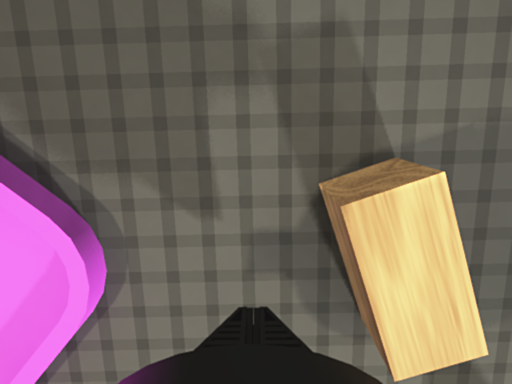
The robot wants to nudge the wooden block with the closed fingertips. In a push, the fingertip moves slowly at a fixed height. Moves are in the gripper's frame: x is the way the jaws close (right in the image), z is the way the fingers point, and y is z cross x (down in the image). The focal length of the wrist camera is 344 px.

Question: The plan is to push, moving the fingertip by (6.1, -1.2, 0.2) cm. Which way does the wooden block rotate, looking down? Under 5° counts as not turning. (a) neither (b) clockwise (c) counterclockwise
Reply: c
